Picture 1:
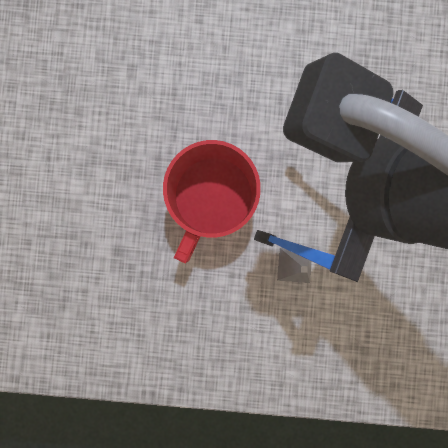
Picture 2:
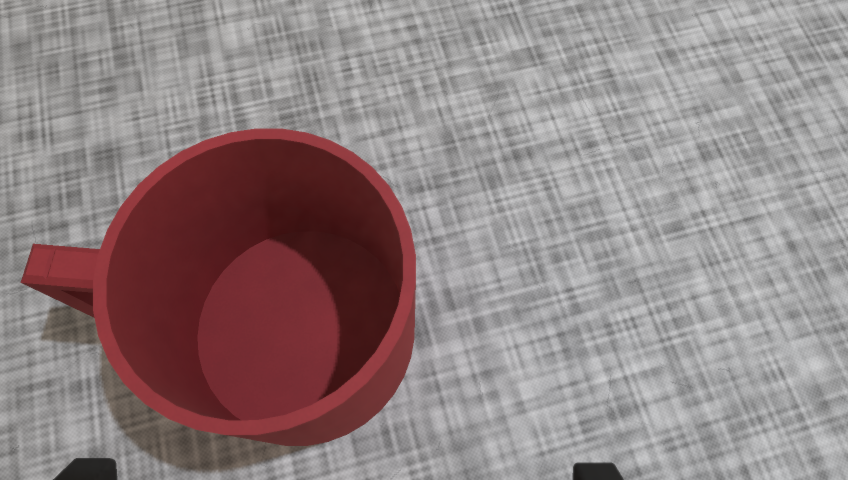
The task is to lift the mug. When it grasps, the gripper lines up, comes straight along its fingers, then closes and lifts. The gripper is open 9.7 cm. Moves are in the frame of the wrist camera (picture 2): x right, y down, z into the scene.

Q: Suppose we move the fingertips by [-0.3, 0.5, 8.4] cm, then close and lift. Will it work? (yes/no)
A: no
